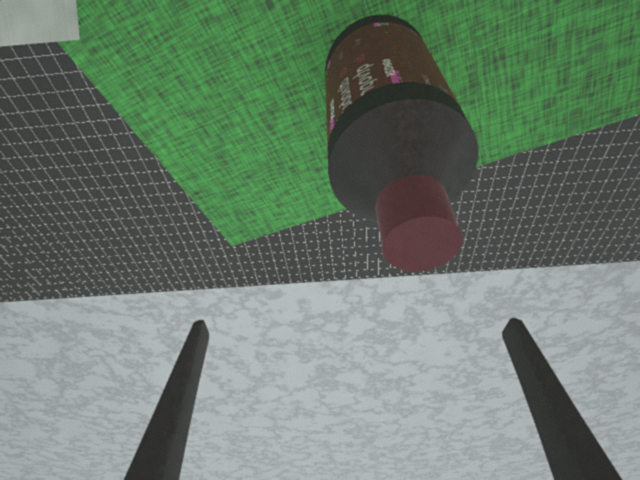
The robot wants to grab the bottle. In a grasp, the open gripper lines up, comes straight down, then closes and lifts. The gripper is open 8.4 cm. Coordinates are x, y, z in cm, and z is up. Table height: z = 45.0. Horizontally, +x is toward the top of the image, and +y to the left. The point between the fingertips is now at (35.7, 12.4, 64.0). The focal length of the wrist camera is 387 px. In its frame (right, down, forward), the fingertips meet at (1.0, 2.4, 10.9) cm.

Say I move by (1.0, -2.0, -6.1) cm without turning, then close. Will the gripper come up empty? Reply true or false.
true

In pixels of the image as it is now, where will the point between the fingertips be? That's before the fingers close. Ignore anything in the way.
(399, 171)

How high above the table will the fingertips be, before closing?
12.9 cm
